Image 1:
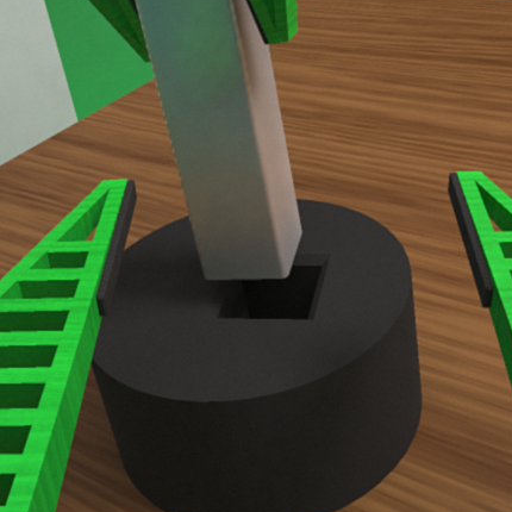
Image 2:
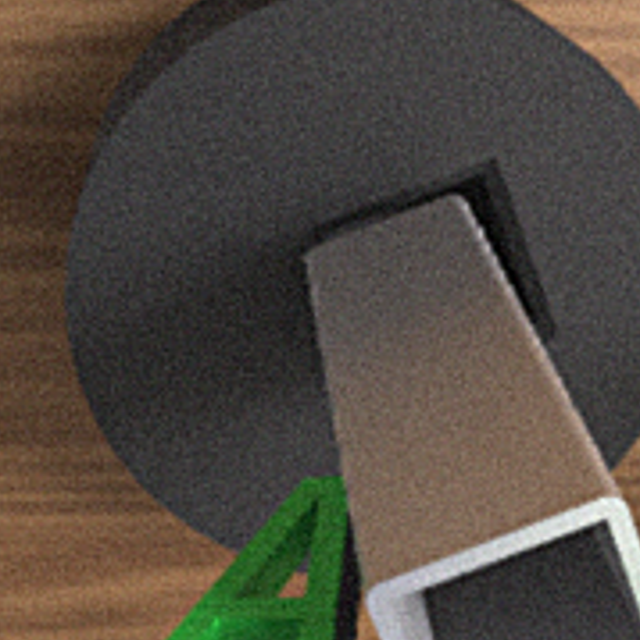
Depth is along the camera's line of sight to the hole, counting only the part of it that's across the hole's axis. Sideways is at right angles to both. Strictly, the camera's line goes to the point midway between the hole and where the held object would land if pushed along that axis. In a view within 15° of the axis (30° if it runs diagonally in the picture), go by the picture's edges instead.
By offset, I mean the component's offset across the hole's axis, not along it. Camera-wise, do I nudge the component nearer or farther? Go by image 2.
farther
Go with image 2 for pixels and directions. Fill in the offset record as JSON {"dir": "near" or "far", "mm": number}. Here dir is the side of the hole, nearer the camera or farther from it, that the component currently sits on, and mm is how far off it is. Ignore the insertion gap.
{"dir": "near", "mm": 2.5}
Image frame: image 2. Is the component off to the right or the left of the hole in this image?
The left
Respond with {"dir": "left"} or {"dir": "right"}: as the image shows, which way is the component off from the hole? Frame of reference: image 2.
{"dir": "left"}
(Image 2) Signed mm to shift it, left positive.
-3.0 mm
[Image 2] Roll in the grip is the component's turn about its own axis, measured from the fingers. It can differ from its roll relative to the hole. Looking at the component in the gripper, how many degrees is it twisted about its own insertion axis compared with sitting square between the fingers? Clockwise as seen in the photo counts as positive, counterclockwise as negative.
-18°
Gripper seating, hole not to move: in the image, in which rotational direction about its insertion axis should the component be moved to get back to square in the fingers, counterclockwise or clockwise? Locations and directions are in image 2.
Clockwise
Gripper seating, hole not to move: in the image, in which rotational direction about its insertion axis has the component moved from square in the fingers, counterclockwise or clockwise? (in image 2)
Counterclockwise
